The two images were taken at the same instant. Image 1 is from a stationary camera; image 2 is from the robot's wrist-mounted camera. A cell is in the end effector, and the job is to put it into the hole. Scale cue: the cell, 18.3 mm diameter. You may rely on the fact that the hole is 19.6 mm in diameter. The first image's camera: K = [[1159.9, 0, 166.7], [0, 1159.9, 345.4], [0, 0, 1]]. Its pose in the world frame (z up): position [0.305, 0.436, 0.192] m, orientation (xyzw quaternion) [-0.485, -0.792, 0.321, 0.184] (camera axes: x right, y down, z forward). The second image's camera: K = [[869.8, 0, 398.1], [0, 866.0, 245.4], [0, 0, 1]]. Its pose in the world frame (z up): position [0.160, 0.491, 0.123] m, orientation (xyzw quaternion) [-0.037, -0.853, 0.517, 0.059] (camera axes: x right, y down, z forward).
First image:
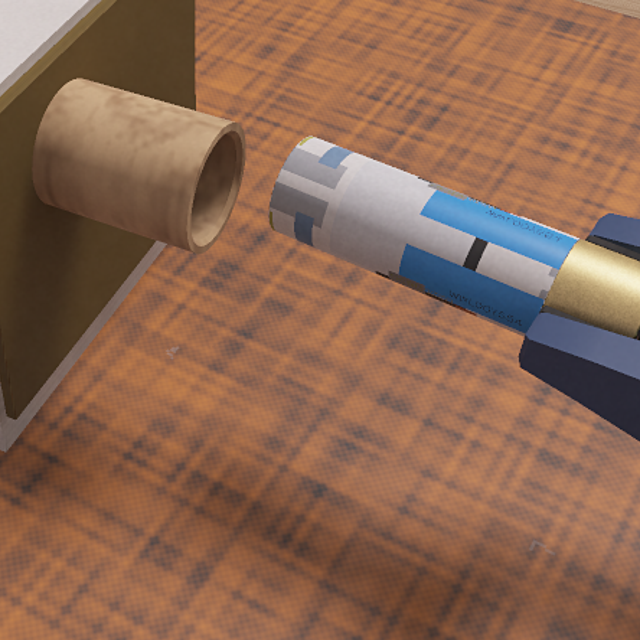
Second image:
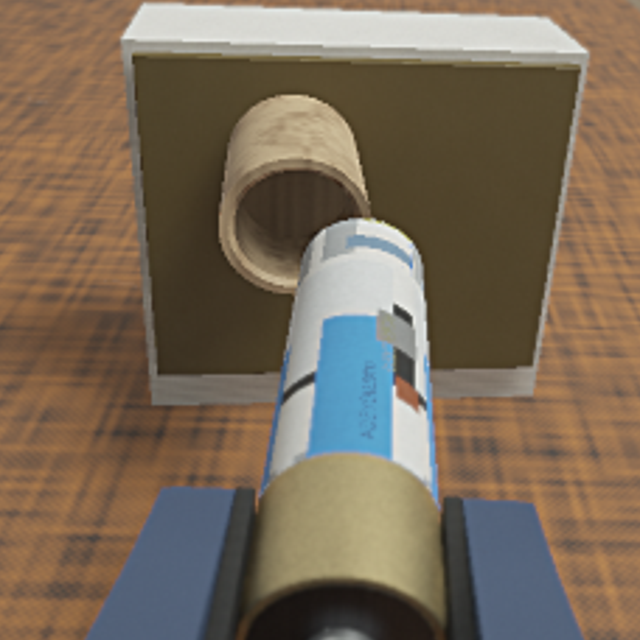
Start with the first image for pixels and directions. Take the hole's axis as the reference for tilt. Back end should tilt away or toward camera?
away

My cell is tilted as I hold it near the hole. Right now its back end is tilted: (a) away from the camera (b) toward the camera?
b

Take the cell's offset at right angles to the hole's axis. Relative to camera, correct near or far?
Near

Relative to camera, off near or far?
Far

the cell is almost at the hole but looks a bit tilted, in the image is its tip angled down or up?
its tip is angled up.

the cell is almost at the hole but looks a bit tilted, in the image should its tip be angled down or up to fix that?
its tip should be angled down.
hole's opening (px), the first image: (217, 189)
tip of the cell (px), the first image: (292, 183)
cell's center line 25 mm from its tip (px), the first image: (417, 234)
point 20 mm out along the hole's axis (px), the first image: (321, 221)
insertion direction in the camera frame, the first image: [-0.89, -0.32, 0.33]
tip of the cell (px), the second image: (361, 271)
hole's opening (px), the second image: (296, 228)
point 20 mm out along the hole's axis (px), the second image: (299, 292)
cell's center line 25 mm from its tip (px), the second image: (356, 370)
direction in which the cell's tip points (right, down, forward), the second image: [-0.01, -0.47, 0.88]
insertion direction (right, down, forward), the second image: [-0.12, -0.46, 0.88]
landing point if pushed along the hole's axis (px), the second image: (356, 239)
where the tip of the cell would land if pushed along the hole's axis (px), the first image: (240, 167)
